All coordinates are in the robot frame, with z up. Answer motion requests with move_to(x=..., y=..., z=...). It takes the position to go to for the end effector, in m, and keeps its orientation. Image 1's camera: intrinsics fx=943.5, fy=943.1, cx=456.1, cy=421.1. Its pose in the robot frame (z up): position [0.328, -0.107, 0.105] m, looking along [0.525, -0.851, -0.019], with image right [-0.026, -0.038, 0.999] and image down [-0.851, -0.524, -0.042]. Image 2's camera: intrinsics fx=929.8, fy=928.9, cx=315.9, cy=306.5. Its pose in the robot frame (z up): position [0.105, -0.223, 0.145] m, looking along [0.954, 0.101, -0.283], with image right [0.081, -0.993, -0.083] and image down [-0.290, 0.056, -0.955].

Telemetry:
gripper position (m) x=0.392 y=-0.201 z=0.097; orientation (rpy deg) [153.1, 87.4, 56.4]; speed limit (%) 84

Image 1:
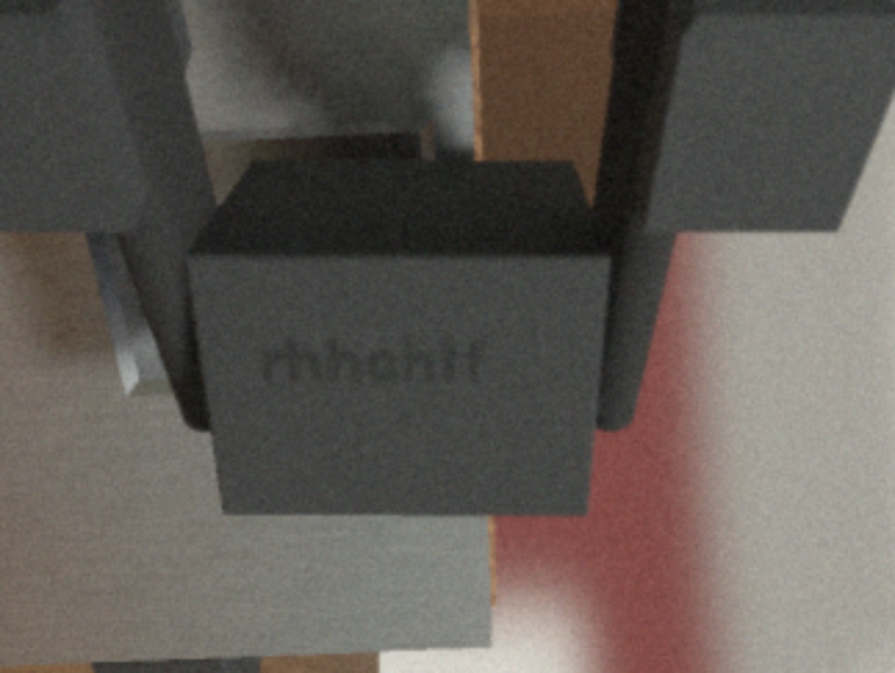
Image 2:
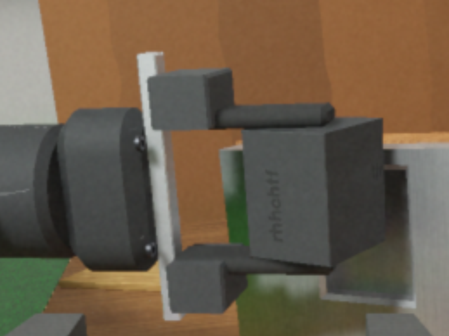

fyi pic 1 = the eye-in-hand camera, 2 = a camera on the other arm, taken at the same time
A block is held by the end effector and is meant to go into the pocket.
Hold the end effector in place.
move_to(x=0.392, y=-0.201, z=0.097)
